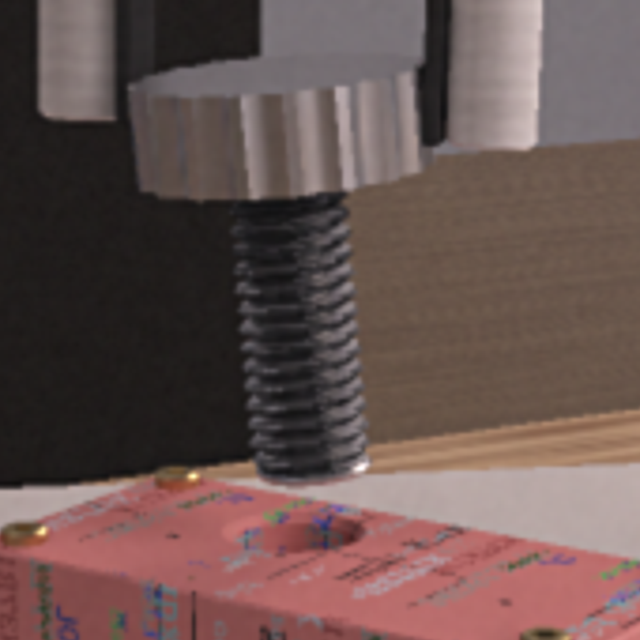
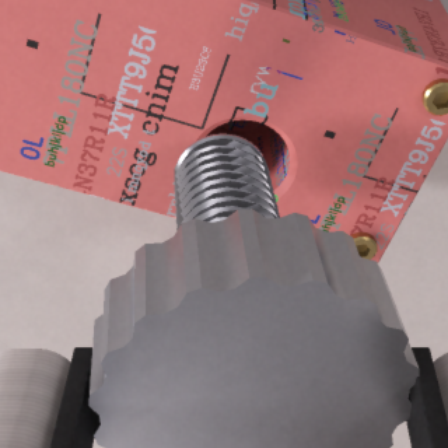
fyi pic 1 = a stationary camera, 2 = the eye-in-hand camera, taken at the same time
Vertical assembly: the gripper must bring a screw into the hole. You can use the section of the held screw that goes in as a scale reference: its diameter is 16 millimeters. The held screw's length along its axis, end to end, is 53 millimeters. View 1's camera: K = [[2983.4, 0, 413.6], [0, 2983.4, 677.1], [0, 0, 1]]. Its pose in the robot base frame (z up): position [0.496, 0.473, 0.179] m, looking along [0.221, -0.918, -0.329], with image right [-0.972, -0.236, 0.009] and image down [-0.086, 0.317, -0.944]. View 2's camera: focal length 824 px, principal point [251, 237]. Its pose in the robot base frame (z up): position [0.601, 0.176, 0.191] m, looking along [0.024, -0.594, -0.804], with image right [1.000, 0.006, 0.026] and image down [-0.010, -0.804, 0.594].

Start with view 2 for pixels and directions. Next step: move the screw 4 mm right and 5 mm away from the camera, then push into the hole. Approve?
Not yet. Tilt the screw's back end 4.9 degrees left, pivoting on its tip. Then make that move, and guide it straight in.
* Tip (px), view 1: [313, 472]
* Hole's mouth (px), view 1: [294, 531]
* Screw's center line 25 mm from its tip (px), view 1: [296, 286]
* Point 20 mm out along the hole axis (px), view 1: [293, 388]
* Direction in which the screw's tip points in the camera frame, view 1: [0.08, 0.94, 0.32]
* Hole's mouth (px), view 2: [243, 165]
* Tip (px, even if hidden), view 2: [220, 173]
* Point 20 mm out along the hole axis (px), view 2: [245, 230]
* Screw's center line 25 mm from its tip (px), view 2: [234, 263]
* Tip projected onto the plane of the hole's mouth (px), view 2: [221, 143]
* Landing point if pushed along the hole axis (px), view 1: [313, 543]
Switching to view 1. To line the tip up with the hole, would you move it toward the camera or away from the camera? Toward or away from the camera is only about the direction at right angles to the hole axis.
Away
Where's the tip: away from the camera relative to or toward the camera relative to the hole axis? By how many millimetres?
5 mm toward
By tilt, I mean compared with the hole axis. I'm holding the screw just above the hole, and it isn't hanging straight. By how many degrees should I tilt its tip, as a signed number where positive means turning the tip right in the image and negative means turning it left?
-4.9°
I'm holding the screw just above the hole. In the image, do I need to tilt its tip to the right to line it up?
No
